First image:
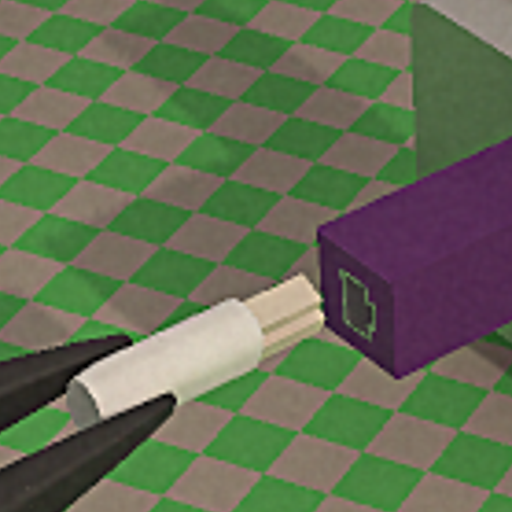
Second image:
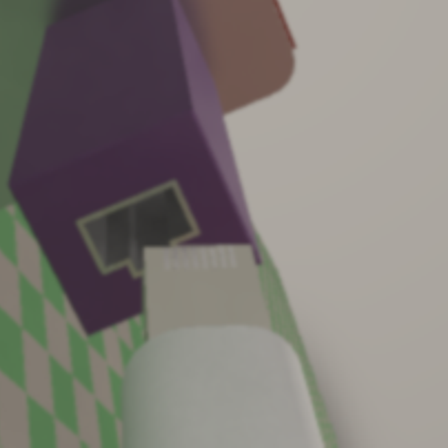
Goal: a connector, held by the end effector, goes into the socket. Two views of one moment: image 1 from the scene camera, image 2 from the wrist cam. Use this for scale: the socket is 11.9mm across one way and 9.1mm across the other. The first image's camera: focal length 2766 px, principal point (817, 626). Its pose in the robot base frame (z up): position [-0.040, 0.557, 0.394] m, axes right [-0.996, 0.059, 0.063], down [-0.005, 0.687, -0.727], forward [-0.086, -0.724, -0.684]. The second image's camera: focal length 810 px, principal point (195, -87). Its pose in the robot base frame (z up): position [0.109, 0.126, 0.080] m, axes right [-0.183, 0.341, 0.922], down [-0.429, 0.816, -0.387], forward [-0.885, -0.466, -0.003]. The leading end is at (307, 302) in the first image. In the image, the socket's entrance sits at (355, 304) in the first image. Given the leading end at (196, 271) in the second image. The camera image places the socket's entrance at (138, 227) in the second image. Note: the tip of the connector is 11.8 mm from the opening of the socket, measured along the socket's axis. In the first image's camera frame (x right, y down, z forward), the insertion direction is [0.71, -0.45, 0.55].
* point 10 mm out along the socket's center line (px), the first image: (315, 324)
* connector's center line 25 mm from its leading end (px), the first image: (201, 353)
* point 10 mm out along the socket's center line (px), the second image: (140, 281)
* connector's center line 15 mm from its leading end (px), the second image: (211, 378)
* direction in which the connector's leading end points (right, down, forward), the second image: [-0.09, -0.22, 0.97]
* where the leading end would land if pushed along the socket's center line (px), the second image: (187, 209)
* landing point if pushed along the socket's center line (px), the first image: (355, 279)
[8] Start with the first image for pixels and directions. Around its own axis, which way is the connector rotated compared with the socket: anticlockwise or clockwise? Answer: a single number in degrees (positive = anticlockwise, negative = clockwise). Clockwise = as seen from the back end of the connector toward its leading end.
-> -24
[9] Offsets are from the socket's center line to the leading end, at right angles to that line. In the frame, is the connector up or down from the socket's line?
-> It's up from the line in the frame.
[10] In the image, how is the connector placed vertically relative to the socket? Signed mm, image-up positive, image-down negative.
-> +5 mm
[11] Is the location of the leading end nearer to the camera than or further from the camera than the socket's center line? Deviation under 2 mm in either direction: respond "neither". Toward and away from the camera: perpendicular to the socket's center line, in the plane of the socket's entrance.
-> nearer
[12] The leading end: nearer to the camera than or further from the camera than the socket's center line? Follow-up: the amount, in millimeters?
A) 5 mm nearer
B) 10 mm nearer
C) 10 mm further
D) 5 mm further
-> A
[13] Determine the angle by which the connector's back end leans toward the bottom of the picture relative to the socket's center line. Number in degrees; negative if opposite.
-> 0
